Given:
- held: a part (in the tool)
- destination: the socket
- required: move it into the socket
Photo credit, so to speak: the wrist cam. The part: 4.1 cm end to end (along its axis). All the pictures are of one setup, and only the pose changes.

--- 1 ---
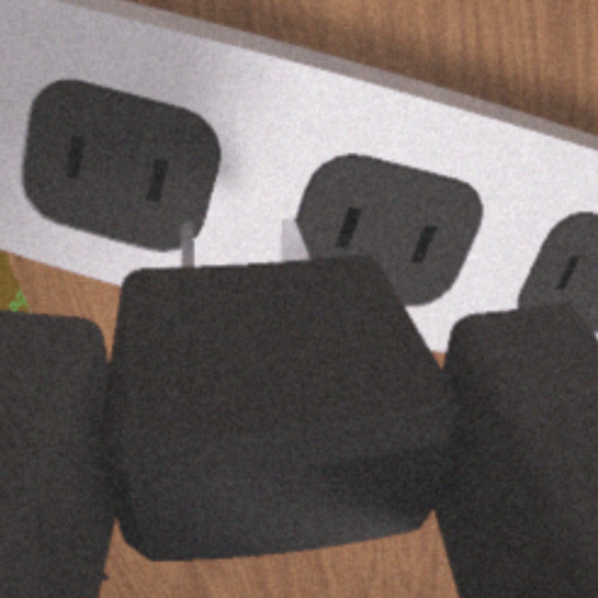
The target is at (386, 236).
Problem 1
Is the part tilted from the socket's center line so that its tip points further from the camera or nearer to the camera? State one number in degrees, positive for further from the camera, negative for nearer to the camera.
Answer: -4
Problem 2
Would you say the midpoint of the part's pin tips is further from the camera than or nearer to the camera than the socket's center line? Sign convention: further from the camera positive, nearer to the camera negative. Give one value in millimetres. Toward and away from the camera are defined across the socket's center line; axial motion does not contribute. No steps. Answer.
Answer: -10.7
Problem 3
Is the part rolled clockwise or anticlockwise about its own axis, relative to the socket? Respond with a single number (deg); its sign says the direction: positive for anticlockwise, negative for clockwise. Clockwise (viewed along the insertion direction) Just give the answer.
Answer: 15
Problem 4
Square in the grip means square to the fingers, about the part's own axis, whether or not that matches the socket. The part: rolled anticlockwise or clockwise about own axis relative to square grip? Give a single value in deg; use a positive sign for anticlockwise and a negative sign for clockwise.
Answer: 0

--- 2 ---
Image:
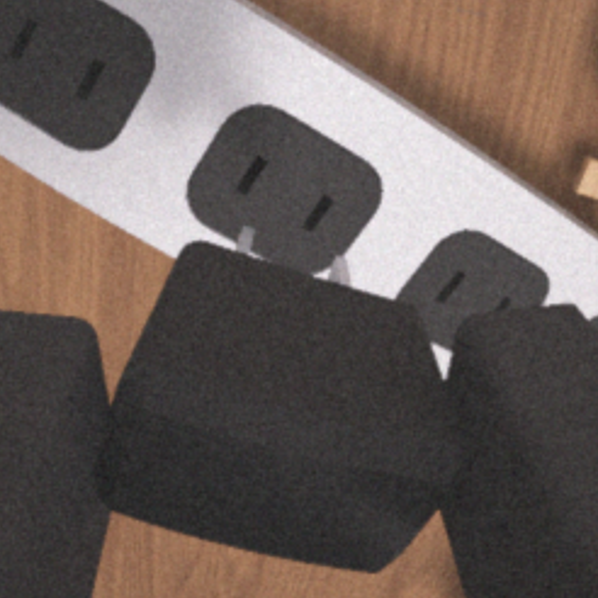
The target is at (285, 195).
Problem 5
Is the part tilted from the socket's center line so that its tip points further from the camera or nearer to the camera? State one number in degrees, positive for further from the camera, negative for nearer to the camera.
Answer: 4
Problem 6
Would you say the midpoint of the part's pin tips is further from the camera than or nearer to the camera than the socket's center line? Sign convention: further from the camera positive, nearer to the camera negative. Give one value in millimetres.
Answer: 1.5
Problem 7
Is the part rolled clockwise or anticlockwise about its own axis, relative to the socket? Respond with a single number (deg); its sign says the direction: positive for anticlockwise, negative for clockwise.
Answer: 14
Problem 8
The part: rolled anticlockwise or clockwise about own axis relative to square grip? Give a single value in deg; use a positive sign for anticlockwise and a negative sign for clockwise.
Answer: -18
